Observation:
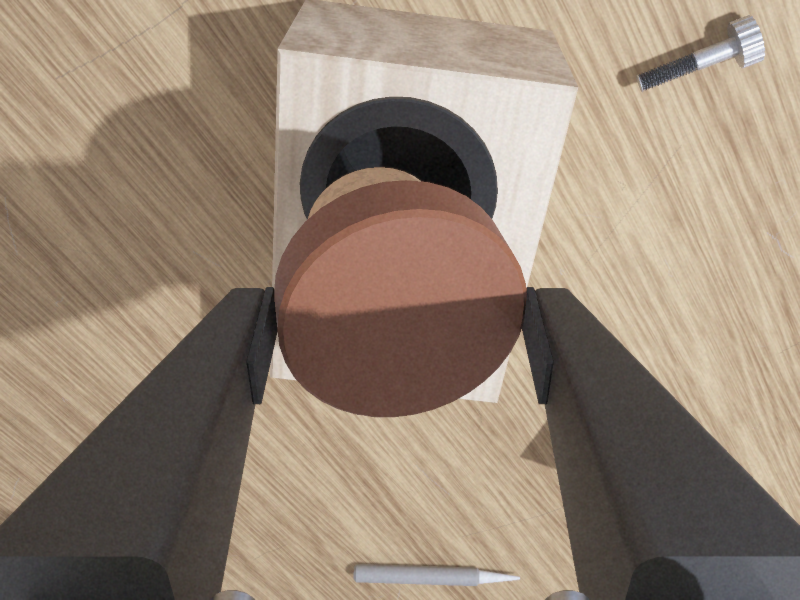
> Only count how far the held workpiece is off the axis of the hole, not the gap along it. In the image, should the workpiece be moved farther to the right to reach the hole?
Yes
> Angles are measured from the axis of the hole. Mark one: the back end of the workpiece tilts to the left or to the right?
right
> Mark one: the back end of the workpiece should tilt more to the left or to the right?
left
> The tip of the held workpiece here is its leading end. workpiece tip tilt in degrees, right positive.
-12.9
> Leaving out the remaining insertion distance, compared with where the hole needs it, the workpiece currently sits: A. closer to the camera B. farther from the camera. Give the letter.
B
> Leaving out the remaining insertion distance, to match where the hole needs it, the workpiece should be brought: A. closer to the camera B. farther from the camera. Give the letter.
A
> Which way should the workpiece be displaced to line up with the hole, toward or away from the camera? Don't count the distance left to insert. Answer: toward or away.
toward
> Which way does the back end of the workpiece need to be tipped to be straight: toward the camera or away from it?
The back end needs to be tipped away from the camera.
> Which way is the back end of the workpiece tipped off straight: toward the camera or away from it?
The back end is tipped toward the camera.
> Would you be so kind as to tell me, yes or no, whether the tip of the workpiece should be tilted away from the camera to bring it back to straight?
No
